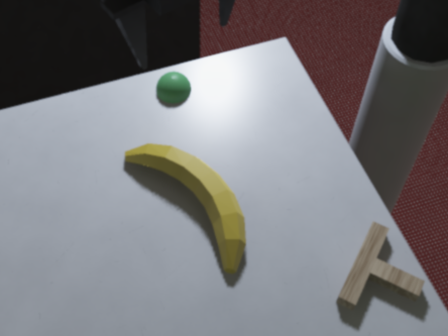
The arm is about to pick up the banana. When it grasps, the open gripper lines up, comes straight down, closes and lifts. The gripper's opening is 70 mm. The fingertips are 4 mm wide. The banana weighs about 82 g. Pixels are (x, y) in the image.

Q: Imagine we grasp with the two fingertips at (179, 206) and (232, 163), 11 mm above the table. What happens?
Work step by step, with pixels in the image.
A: Way in: clear.
The fingers overlap it by 17 mm from their tips.
Width at the pads: 31 mm
Once gripped, the pads press on it about 5° from head-on.
Weight: about 82 g
Center of mass: (198, 188), 9 mm horizontally from the middle of where it's gripped
The pads can hold that.
Answer: It's held firmly, and lifts cleanly.
